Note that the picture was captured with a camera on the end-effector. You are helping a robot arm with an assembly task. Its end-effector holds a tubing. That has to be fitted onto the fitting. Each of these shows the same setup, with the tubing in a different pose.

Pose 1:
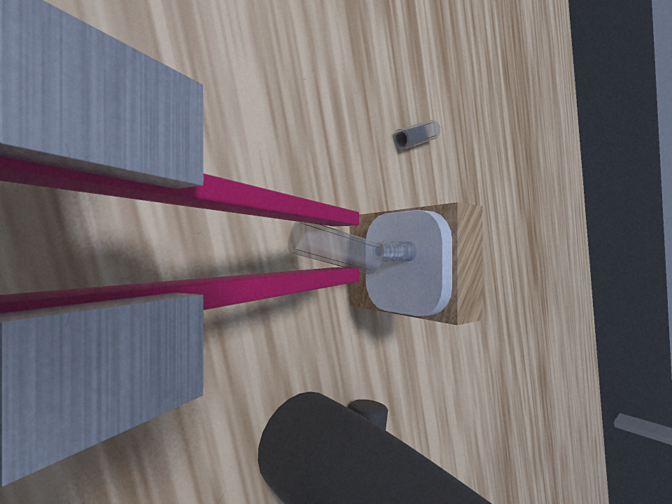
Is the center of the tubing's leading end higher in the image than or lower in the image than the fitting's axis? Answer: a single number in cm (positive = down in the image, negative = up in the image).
0.3
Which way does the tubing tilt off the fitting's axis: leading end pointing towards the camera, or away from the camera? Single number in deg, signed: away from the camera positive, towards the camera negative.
-7
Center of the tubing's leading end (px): [372, 258]
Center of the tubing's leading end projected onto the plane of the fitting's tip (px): [390, 258]

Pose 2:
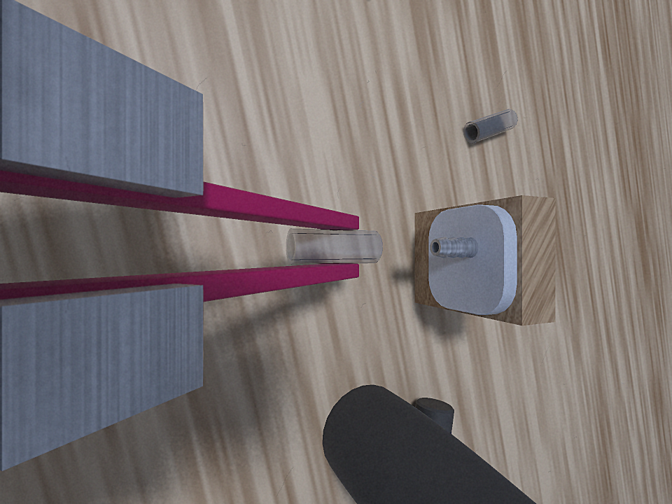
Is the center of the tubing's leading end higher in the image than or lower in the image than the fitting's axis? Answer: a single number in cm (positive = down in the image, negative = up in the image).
0.0
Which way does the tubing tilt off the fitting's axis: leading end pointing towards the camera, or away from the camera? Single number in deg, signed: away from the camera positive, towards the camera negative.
0
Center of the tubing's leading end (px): [374, 246]
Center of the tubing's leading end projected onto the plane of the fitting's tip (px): [435, 247]

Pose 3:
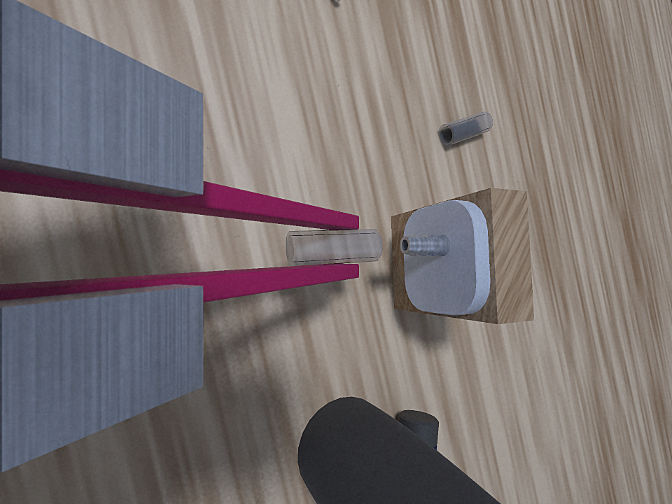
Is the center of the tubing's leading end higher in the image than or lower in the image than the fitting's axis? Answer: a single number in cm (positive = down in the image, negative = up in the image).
0.0
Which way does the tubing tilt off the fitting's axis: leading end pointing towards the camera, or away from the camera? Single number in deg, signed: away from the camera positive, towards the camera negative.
-1
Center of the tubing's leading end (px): [374, 245]
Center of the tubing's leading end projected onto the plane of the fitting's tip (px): [405, 245]

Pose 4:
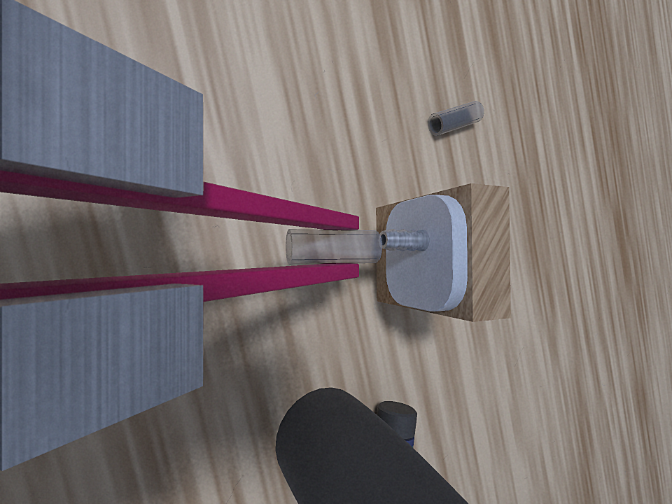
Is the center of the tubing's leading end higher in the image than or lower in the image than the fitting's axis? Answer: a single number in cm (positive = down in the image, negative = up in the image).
0.2
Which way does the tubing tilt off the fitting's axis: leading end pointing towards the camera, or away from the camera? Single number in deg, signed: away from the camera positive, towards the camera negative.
-5
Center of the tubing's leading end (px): [375, 246]
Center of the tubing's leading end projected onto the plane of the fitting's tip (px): [386, 246]
